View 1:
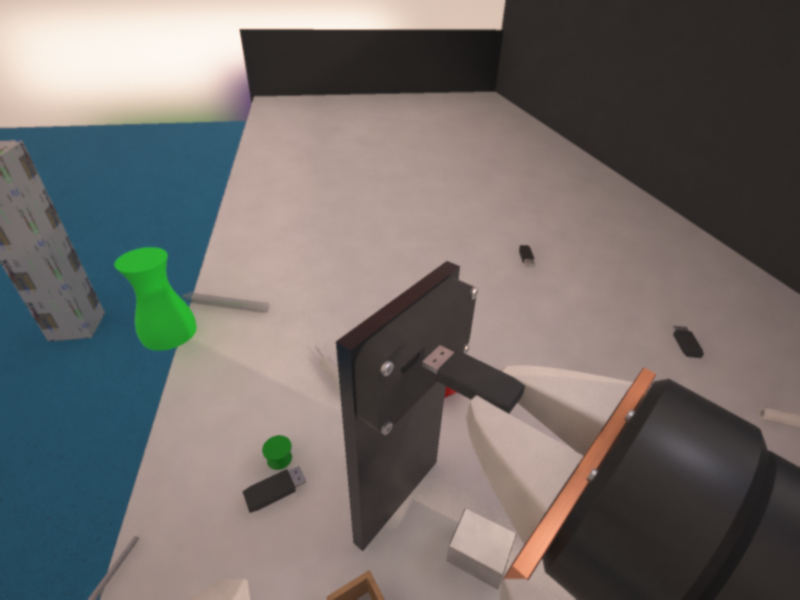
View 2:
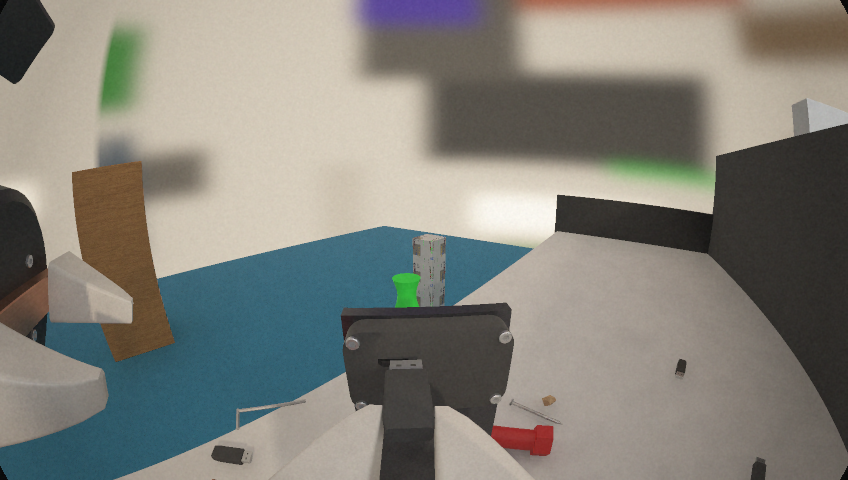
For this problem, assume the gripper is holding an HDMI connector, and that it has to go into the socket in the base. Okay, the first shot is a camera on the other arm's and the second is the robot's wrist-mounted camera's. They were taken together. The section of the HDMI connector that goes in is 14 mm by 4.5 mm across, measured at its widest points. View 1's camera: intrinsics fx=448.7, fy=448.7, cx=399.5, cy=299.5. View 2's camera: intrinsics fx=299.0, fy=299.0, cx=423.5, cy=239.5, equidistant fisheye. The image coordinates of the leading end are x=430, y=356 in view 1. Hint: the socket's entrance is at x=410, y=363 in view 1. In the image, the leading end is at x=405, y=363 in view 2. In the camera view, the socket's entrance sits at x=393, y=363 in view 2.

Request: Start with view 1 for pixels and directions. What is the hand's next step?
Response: Move the HDMI connector 7.5 mm toward the bottom of the picture. Then slide it straight in.

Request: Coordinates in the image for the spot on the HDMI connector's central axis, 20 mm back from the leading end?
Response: x=468, y=375

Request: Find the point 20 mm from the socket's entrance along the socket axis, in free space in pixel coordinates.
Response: x=446, y=384

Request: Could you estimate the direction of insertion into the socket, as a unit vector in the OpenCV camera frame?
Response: [-0.78, -0.39, 0.49]

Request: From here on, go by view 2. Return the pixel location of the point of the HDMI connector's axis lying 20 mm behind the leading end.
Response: x=407, y=392

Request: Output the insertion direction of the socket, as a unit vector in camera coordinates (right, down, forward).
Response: [-0.07, -0.23, 0.97]

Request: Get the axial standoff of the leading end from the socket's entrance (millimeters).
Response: 6.9

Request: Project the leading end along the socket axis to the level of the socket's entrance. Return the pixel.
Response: x=405, y=355

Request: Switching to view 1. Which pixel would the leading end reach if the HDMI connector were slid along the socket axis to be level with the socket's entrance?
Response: x=418, y=350
